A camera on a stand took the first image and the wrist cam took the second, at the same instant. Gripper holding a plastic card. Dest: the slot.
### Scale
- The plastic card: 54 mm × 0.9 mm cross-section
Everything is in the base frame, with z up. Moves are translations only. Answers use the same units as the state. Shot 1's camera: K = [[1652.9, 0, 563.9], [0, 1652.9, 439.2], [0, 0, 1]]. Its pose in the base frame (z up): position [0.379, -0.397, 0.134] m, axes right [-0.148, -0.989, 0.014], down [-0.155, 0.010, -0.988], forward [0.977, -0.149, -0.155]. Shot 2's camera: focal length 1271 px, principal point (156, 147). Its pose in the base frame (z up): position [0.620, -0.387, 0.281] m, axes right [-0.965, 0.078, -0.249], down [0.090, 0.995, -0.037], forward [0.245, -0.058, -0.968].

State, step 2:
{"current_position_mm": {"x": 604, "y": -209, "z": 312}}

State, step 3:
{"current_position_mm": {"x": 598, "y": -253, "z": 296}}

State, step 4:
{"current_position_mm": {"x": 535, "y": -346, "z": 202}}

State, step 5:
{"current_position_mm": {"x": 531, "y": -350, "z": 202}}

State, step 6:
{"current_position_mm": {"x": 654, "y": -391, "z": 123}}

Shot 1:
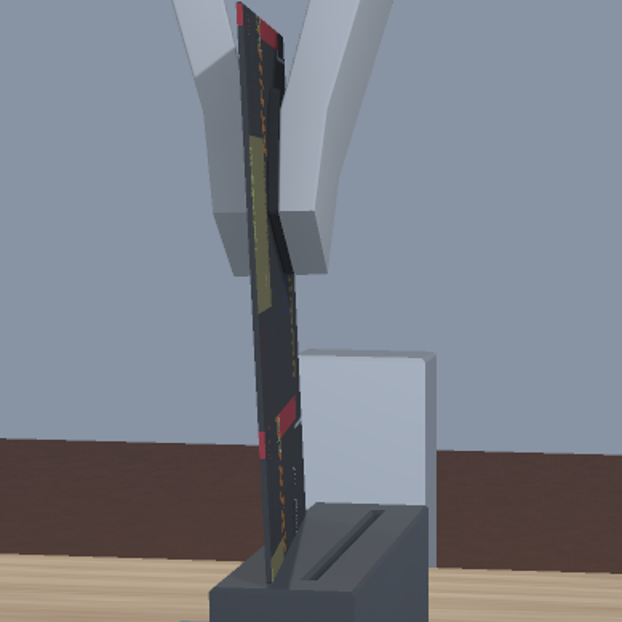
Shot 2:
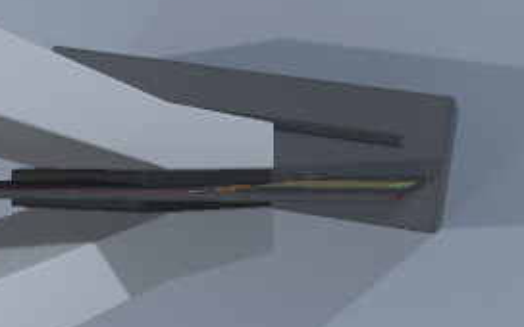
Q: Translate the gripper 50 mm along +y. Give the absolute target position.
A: {"x": 654, "y": -341, "z": 123}
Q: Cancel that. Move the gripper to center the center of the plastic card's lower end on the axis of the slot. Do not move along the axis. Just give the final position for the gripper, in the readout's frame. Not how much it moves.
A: {"x": 658, "y": -401, "z": 123}
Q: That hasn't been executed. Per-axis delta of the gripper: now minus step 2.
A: {"x": 50, "y": -182, "z": -189}
